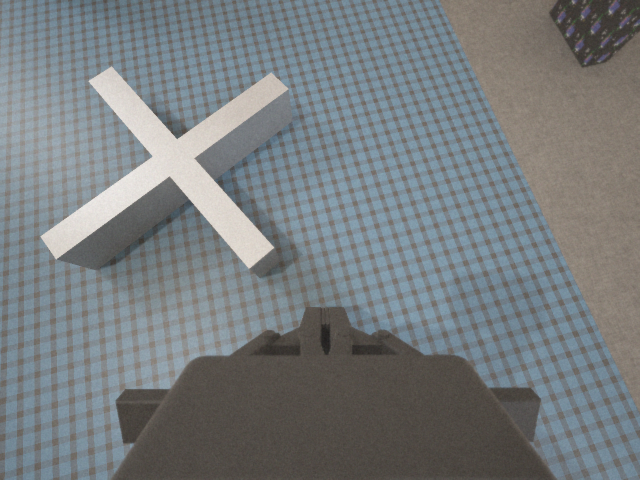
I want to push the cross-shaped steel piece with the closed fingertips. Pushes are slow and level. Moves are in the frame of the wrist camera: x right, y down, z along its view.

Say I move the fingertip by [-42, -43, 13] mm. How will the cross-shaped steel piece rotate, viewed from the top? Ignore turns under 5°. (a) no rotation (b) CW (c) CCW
a
